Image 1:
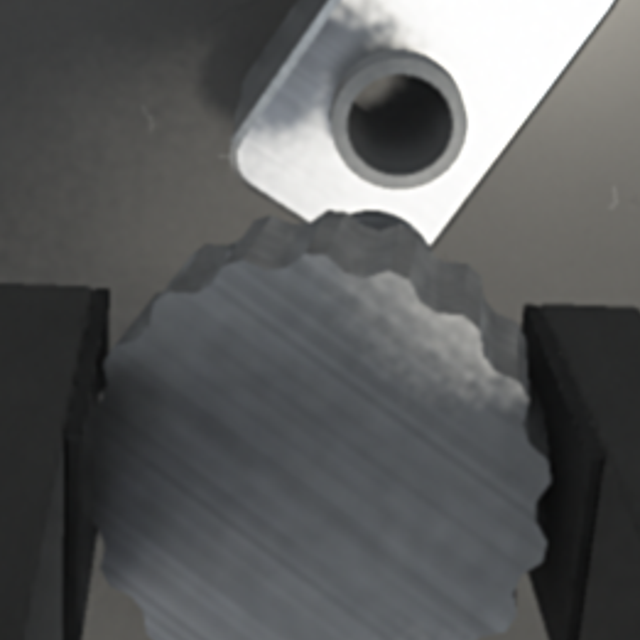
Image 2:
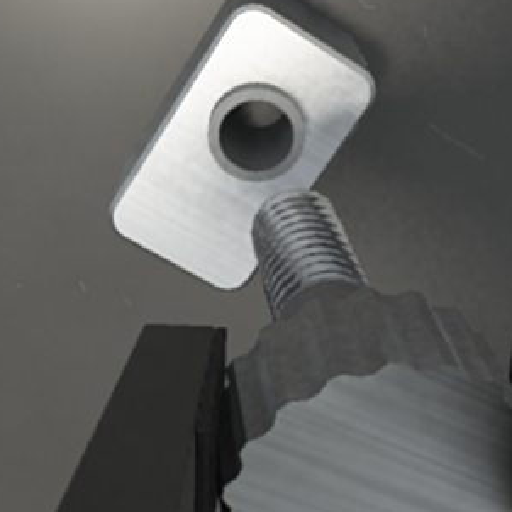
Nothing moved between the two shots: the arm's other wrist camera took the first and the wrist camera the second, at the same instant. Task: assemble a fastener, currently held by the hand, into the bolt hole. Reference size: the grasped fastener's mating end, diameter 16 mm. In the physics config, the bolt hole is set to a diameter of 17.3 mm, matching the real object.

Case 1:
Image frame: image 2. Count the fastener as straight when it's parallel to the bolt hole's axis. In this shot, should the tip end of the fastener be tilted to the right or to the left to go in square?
It should be tilted to the right.
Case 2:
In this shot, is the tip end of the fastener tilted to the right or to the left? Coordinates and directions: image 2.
It's tilted to the left.
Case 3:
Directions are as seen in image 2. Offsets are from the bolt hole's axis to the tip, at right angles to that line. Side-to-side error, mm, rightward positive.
6.7 mm
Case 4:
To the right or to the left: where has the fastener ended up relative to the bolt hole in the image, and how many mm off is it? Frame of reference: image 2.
To the right, 6.7 mm
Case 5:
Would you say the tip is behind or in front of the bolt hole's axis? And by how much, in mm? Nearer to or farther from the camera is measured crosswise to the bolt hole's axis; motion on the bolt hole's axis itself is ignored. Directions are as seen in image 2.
1.2 mm in front
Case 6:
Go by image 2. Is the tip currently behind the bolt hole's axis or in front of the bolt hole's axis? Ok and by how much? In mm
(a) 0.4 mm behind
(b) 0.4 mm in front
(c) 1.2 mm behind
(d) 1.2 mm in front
d
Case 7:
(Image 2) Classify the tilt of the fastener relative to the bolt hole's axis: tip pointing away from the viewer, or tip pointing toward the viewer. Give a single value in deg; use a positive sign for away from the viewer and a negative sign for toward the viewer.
-7
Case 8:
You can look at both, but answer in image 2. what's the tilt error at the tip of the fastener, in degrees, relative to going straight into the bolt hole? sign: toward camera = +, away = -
+7°
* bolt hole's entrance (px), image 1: (399, 125)
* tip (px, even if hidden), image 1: (373, 268)
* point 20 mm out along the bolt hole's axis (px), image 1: (408, 165)
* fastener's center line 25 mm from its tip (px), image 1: (353, 334)
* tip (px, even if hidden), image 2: (294, 227)
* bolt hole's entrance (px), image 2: (256, 136)
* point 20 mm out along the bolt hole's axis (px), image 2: (256, 166)
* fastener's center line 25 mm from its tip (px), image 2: (322, 309)
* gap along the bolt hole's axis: 55.4 mm
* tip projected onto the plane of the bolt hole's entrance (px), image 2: (285, 129)
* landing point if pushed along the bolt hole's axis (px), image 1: (358, 133)
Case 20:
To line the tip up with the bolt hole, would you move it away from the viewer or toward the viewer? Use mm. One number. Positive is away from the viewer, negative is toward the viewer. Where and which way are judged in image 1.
-0.3
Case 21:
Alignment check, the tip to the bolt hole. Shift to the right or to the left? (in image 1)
right
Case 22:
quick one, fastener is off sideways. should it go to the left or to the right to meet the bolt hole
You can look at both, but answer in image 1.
to the right
